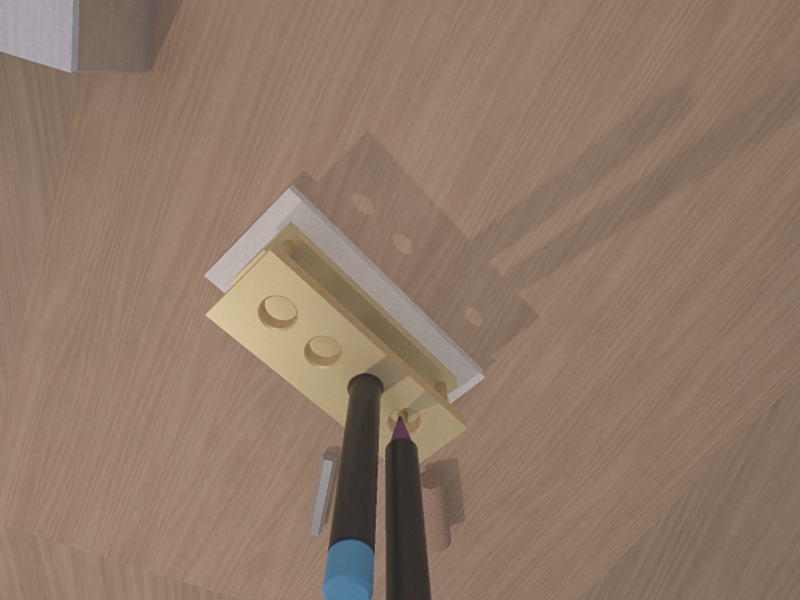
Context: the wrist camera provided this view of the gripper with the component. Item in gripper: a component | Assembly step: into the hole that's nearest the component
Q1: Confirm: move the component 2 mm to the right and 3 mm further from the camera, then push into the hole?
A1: Yes. It's already straight, so go ahead.
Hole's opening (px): (405, 422)
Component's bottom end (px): (399, 417)
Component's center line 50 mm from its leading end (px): (405, 527)
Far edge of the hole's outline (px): (405, 435)
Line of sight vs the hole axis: 38°

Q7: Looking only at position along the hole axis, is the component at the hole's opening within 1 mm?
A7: Yes
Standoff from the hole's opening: 0 mm
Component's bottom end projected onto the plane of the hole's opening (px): (399, 416)
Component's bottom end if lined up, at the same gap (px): (405, 422)
